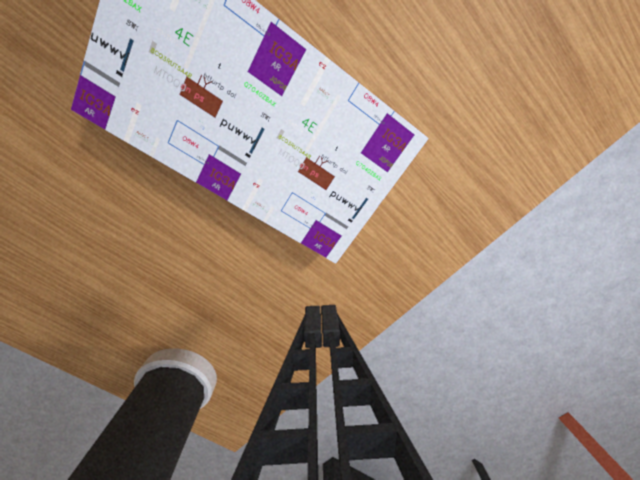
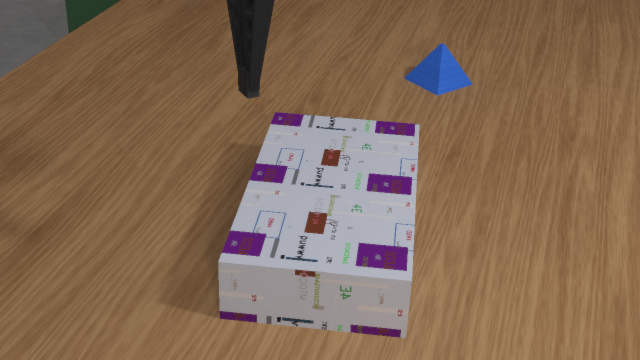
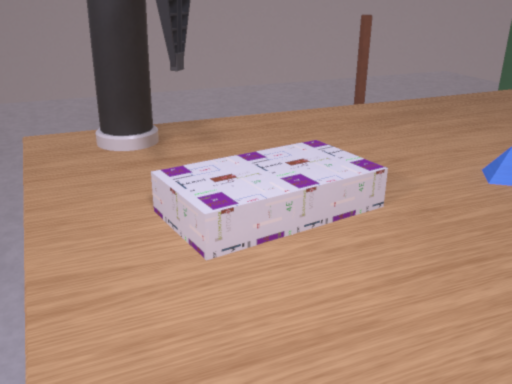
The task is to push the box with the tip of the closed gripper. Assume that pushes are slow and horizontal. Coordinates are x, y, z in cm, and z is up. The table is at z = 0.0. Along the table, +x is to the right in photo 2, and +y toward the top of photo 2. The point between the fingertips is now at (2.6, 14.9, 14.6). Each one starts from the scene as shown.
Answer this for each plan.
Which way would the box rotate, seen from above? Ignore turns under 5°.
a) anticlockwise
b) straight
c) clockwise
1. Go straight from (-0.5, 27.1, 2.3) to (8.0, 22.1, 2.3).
b
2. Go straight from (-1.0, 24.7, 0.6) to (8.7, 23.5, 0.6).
c
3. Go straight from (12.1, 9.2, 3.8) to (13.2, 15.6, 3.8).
a
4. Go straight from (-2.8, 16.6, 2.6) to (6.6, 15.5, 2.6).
a
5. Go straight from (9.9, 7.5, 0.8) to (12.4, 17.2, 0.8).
a
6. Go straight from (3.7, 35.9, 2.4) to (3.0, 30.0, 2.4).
a
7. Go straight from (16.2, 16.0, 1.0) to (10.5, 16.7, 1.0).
c
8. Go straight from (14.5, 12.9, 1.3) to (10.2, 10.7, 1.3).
c
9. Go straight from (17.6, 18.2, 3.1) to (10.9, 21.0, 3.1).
b
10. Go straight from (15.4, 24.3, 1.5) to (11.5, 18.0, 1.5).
c
